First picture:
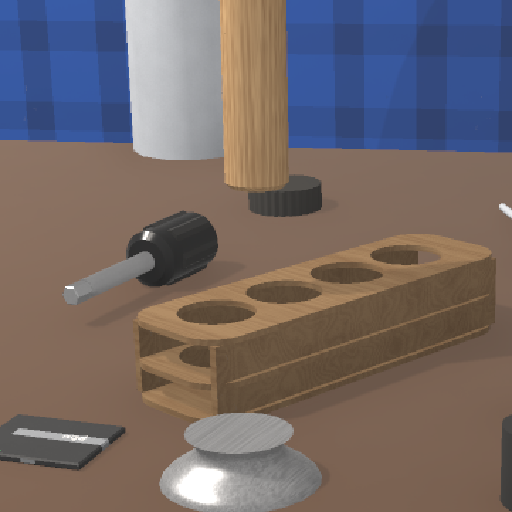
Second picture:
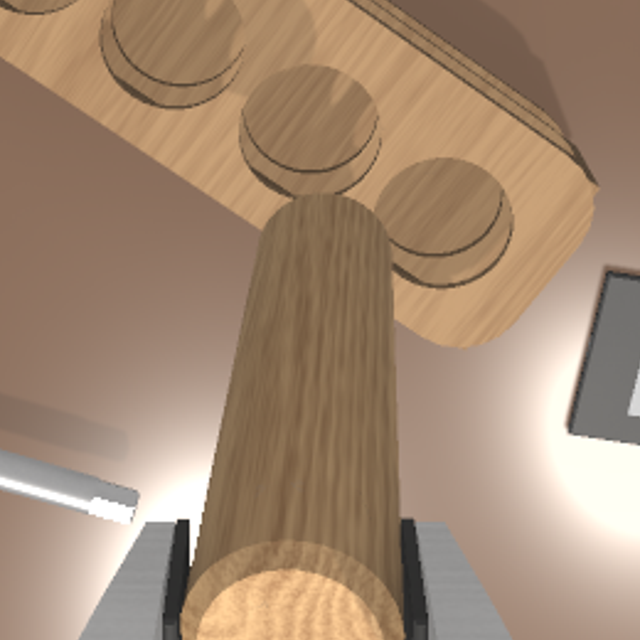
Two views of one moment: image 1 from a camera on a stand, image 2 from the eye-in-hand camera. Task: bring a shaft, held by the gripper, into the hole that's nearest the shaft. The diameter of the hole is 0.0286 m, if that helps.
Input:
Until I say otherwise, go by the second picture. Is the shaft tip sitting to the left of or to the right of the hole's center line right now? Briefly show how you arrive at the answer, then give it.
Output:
Tip at (324, 251), hole at (310, 133)
Gap along the axis ≈ 39.9 mm
Pushed straight in, it lands at (323, 173)
Its miss has a component of 13.9 px to the right
Scale that way ≈ 4.99 px/mm
Offset = 13.9 / 4.99 = 2.8 mm
Answer: right
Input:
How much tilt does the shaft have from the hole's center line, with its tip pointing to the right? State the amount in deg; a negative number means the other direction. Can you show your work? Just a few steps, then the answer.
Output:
Tip at (324, 251)
50 mm back along its center line: (312, 392)
If it were straight, that would be at (326, 393)
The difference has a component of 14.0 px to the left
At about 7.21 px/mm, that's 14.0 / 7.21 = 1.9 mm
Its back end leans asin(1.9 / 50) = 2° that way, so its tip points to the right
Answer: +2
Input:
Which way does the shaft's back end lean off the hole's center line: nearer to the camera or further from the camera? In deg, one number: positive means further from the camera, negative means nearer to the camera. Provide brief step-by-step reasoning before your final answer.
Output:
Tip at (324, 251)
50 mm back along its center line: (312, 392)
If it were straight, that would be at (326, 393)
The difference has a component of 0.6 px nearer to the camera
At about 6.47 px/mm, that's 0.6 / 6.47 = 0.1 mm
Its back end leans asin(0.1 / 50) = 0° that way
Answer: 0
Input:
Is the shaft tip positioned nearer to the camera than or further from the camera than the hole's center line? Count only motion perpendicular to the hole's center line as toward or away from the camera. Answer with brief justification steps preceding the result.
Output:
The second picture: tip at (324, 251), hole at (310, 133)
The first picture: tip at (257, 186), hole at (284, 291)
Let g be the gap along the axis, d the offset away from the second picture's camera, and s the offset to the right in the second picture
s ≈ 2.8 mm
In the second picture it looks 20.4 mm out along the axis: 0.31 g + 0.95 d - 0.02 s = 20.4
In the first picture it looks 37.8 mm out along the axis: 0.96 g + 0.06 d - 0.29 s = 37.8
Solving: g = 39.7 mm, d = 8.6 mm
Answer: further
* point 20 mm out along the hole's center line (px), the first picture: (283, 239)
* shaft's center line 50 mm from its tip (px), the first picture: (253, 45)
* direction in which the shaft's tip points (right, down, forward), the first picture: [0.01, 0.94, 0.34]
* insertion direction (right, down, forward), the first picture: [0.02, 0.93, 0.37]
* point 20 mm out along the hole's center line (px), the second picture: (309, 167)
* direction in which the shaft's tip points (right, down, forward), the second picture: [0.05, -0.28, 0.96]
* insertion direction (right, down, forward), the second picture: [0.02, -0.29, 0.96]
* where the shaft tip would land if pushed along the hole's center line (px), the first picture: (260, 292)
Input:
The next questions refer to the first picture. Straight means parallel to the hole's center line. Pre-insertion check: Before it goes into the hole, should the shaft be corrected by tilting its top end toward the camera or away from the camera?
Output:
Its top end should be tilted 2° toward the camera.
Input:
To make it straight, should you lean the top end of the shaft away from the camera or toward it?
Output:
toward
